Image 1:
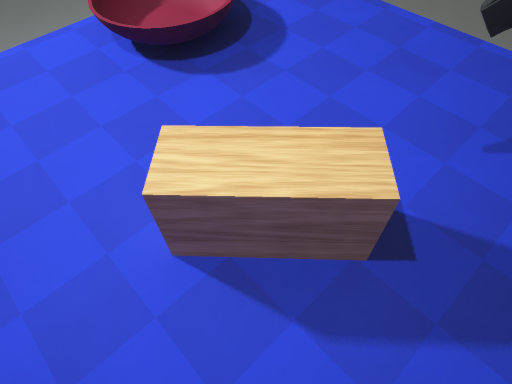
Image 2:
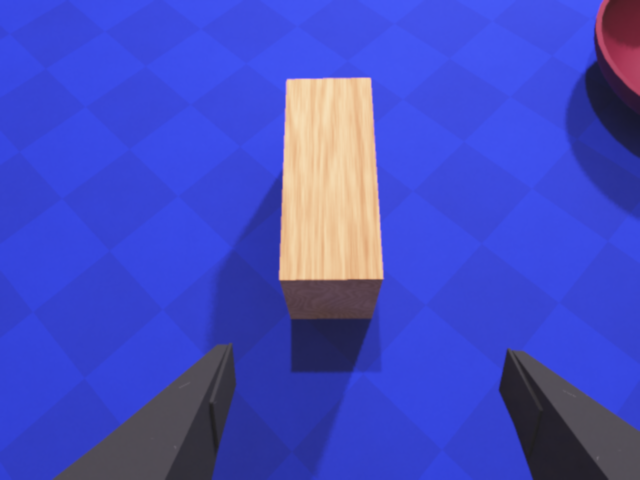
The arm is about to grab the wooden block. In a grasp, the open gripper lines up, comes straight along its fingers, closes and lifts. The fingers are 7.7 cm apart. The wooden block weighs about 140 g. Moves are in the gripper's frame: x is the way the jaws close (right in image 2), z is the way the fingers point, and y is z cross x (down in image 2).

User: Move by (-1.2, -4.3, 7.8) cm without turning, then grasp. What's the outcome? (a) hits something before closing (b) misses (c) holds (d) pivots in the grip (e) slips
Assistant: b
